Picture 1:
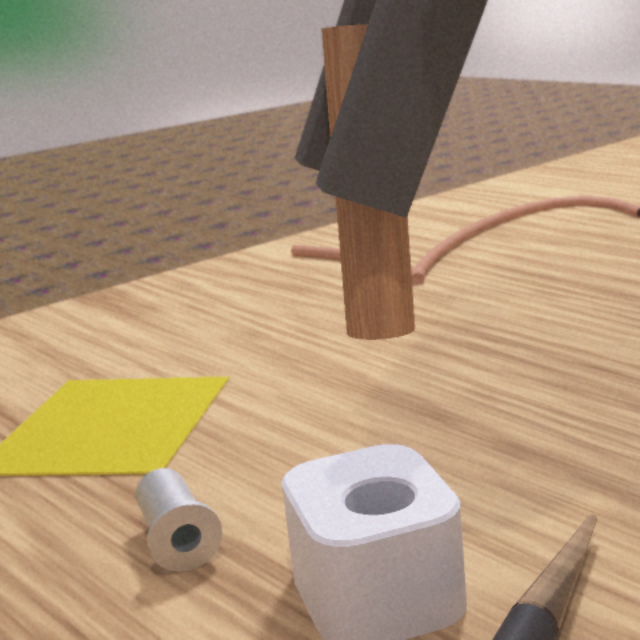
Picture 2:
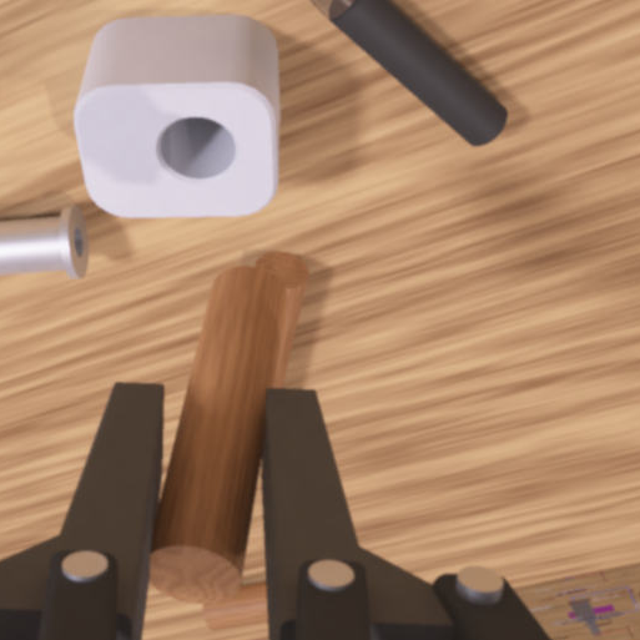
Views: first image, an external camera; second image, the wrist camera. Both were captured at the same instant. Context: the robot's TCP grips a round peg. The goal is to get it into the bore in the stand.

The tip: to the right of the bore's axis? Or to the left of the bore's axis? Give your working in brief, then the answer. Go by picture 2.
Tip at (249, 295), bore at (197, 150)
Gap along the axis ≈ 39.7 mm
Pushed straight in, it lands at (257, 149)
Its miss has a component of 59.0 px to the right
Scale that way ≈ 5.26 px/mm
Offset = 59.0 / 5.26 = 11.2 mm
So: Right
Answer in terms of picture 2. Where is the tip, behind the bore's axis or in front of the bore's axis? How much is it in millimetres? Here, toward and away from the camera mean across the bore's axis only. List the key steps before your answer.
Picture 2: tip at (249, 295), bore at (197, 150)
Picture 1: tip at (381, 330), bore at (379, 495)
Let g be the gap along the axis, d the offset away from picture 2's camera, and s the offset to the right in picture 2
s ≈ 11.2 mm
In picture 2 it looks 22.2 mm out along the axis: 0.6 g + 0.8 d - 0.04 s = 22.2
In picture 1 it looks 29.6 mm out along the axis: 0.88 g - 0.07 d - 0.47 s = 29.6
Solving: g = 39.5 mm, d = -1.3 mm
So: 1.3 mm in front
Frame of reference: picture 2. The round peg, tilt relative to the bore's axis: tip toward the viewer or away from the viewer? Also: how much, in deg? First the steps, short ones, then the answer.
If it were straight, the round peg would be seen about 44° from end-on
It's seen about 42° from end-on
Its rear end leans 44 - 42 = 2° toward the viewer, so its tip points away from the viewer
So: 2° away
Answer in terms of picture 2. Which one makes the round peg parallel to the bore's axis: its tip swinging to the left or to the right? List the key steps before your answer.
Tip at (249, 295)
50 mm back along its center line: (197, 549)
If it were straight, that would be at (234, 560)
The difference has a component of 38.3 px to the left
At about 7.67 px/mm, that's 38.3 / 7.67 = 5.0 mm
Its rear end leans asin(5.0 / 50) = 6° that way, so its tip points to the right
So: Left
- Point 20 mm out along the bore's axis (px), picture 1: (371, 406)
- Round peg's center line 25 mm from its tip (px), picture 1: (370, 195)
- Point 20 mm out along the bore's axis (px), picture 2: (189, 218)
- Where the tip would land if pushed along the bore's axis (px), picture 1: (397, 520)
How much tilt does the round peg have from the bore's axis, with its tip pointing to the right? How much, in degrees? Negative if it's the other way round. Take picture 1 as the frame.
-1
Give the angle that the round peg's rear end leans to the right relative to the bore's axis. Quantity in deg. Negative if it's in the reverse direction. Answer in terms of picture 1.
1
